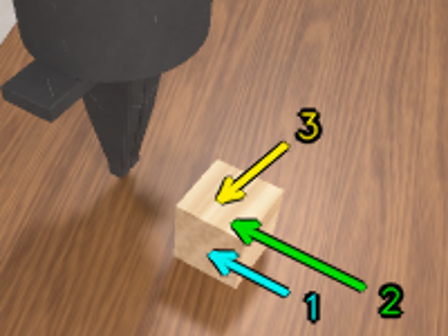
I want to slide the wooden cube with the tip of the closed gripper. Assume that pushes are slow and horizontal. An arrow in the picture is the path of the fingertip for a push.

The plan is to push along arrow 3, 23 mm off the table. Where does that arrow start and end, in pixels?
From [284, 146] to [221, 198]

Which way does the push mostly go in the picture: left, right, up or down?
left

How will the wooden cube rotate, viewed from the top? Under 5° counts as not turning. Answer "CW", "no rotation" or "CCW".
CCW
